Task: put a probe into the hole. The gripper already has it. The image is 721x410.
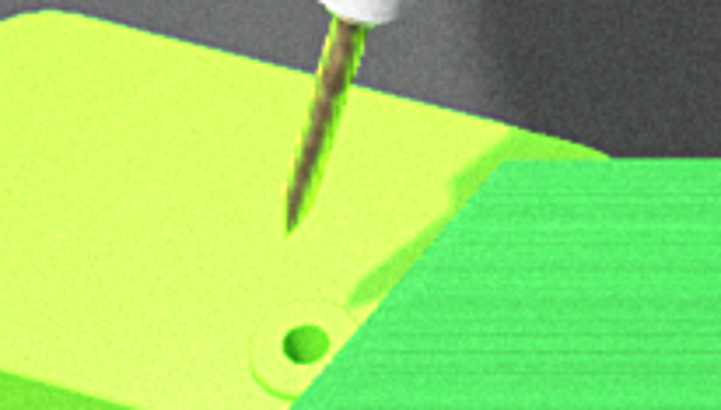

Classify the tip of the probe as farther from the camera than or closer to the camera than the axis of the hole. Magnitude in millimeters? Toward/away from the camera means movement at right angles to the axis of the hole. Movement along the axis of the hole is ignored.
Farther, 0.6 mm
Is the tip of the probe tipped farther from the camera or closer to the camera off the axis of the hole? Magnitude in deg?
Closer, 10°
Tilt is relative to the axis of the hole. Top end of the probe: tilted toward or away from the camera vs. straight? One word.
away
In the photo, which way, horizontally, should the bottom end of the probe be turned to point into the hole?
Right
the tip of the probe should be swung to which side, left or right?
right
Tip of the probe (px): (286, 237)
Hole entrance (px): (305, 344)
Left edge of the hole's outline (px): (281, 348)
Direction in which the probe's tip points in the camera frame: [-0.32, 0.77, 0.56]
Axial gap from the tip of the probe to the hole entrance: 19.0 mm
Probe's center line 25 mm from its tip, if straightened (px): (260, 79)
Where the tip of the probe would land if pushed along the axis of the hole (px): (302, 340)
